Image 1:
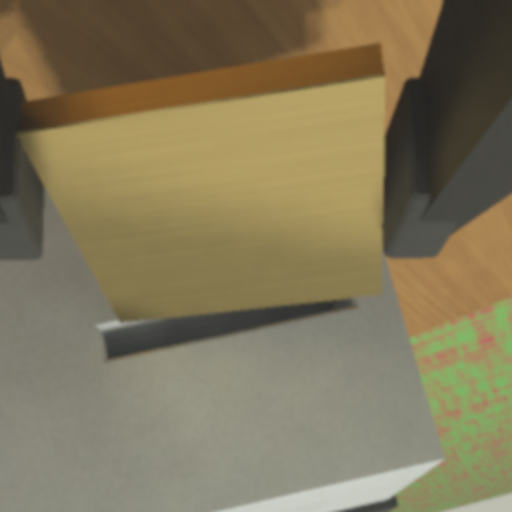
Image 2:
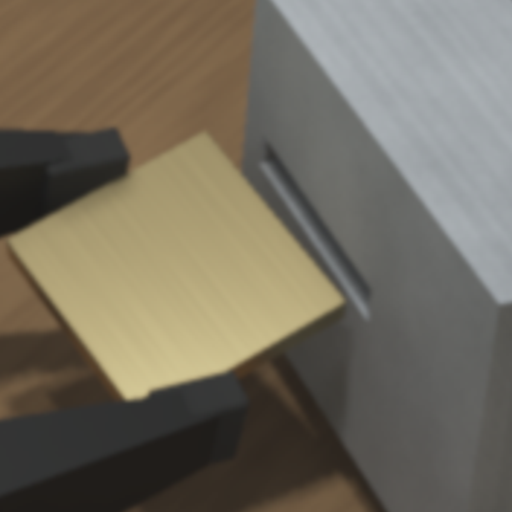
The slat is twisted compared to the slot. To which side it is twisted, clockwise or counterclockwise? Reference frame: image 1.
Clockwise
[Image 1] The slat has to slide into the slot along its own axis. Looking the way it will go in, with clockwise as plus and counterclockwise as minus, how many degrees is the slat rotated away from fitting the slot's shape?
+12°
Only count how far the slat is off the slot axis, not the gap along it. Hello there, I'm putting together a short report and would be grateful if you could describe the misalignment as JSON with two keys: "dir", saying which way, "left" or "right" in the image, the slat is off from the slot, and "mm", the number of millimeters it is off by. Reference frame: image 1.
{"dir": "right", "mm": 3}
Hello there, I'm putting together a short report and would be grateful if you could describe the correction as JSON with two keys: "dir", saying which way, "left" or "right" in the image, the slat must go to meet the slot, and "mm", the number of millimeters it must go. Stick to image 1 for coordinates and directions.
{"dir": "left", "mm": 3}
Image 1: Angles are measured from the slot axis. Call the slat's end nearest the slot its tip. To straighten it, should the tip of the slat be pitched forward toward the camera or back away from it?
The tip should be pitched back away from the camera.
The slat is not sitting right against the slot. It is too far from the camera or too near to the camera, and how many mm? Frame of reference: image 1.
Too far from the camera, by 1 mm.
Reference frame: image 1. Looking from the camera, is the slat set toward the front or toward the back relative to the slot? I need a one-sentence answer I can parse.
It is set toward the back.
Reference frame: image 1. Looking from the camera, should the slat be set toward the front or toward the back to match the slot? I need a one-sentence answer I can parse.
It should be set toward the front.
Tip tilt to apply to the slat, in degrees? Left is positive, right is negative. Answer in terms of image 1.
+13°
